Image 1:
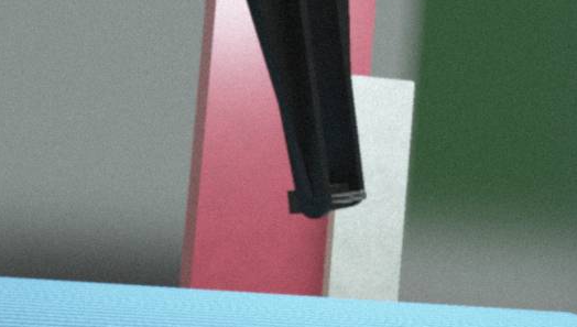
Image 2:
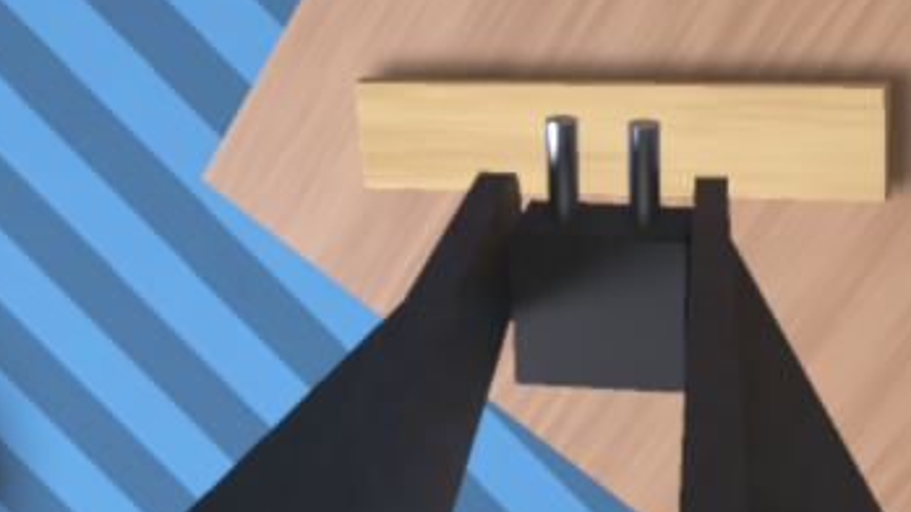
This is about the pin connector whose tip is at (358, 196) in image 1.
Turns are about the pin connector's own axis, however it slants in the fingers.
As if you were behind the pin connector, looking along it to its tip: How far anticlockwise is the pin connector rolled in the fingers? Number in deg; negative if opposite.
5
